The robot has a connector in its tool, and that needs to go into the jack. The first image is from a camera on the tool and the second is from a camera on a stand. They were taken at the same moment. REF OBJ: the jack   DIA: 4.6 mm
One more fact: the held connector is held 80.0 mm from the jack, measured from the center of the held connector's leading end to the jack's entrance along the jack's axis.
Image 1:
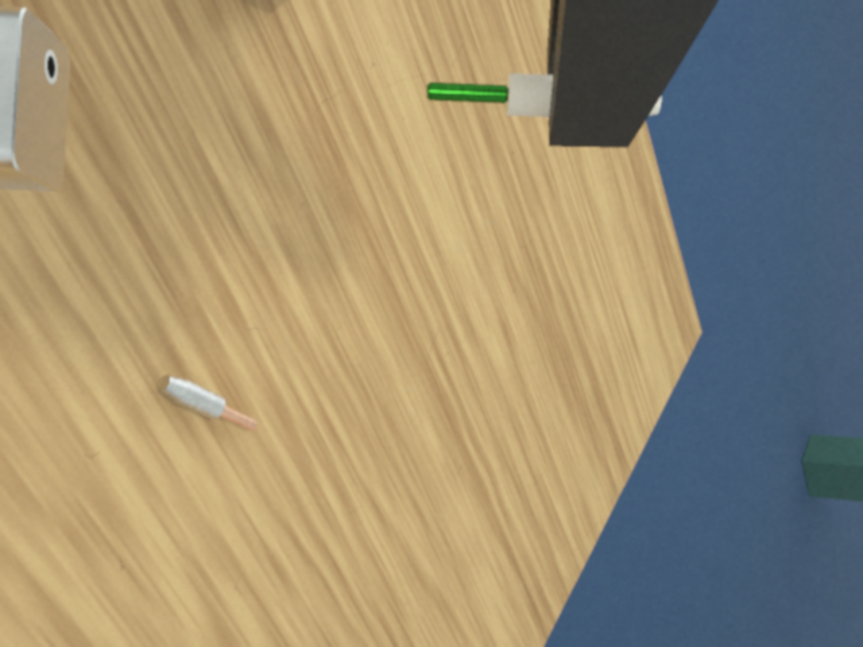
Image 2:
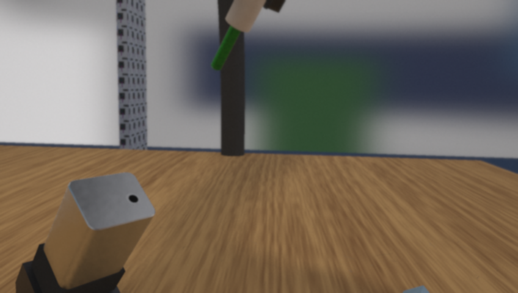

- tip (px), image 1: [426, 91]
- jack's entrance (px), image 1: [51, 66]
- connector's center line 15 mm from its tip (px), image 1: [494, 93]
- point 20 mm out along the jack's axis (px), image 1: [146, 71]
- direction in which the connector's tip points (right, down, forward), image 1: [-1.00, -0.04, -0.01]
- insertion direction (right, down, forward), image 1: [-1.00, -0.04, -0.05]
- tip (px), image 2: [215, 68]
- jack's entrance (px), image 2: [133, 198]
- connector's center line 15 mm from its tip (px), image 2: [233, 32]
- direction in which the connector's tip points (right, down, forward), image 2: [-0.47, 0.72, 0.52]
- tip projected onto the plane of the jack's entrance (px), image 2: [137, 206]
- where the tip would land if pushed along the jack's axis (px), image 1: [58, 73]
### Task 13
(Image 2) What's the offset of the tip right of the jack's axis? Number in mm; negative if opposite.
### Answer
3
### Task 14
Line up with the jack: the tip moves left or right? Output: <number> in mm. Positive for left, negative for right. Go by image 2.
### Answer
3
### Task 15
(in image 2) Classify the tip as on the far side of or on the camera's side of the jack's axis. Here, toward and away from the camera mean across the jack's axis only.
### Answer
camera's side
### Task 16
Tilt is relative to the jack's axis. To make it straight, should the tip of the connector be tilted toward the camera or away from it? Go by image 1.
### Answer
The tip should be tilted 2° toward the camera.
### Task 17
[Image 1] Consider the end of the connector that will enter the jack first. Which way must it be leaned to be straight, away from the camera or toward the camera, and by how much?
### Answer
Toward the camera, 2°
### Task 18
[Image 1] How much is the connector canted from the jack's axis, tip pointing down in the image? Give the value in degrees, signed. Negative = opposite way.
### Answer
0
